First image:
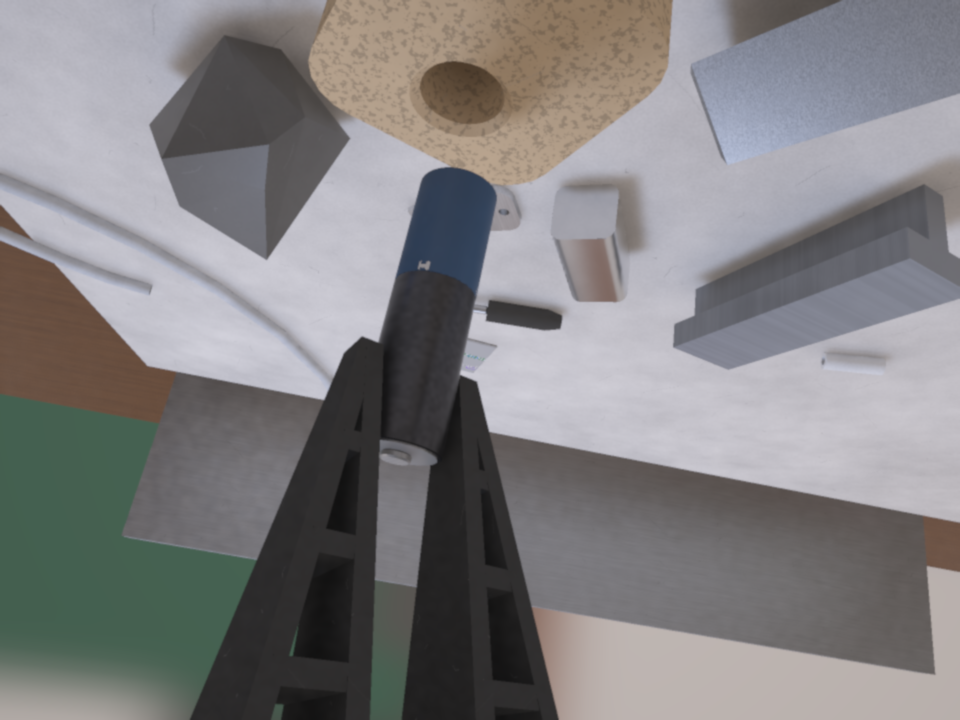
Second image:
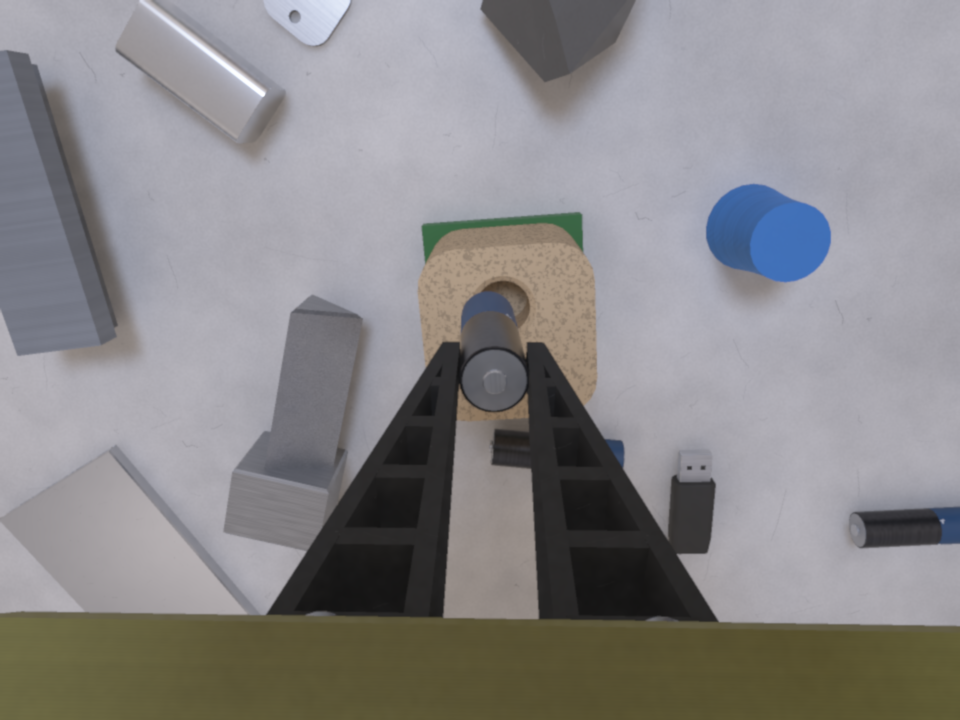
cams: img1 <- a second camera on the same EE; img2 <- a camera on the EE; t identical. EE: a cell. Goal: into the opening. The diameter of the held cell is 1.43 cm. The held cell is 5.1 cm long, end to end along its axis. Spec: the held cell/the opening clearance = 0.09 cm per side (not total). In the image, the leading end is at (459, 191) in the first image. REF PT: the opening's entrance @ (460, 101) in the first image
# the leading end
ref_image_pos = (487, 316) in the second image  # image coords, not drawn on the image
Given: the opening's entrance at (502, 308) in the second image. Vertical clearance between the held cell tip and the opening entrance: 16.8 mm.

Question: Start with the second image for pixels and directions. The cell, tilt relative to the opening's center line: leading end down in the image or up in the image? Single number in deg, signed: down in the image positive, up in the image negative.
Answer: 0
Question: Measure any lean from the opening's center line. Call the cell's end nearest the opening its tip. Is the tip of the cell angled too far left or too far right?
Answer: Too far left
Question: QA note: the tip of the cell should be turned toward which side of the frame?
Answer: Right
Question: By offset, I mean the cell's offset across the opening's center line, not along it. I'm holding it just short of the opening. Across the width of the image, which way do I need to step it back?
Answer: To the right.
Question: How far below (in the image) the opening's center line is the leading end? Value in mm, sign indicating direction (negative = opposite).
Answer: -1.9
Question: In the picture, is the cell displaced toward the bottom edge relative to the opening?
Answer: No
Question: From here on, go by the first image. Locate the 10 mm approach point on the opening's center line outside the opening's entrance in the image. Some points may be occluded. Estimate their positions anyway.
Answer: (451, 144)
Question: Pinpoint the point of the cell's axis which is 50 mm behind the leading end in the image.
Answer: (396, 453)
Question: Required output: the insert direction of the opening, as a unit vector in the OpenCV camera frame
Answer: [0.15, -0.92, 0.36]
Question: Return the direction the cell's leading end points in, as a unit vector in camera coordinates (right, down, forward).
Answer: [0.18, -0.91, 0.38]
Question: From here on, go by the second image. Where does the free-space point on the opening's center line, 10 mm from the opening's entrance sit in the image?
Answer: (503, 317)
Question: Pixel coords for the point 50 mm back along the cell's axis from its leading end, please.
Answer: (494, 380)
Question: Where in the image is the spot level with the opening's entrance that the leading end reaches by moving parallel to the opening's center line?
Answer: (488, 302)
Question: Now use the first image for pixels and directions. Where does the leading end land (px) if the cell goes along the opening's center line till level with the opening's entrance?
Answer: (473, 118)
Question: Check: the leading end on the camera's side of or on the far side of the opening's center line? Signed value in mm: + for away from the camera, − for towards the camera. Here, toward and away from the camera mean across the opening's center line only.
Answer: 3.6
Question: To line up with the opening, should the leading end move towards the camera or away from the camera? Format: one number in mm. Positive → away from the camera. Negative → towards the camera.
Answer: -3.6
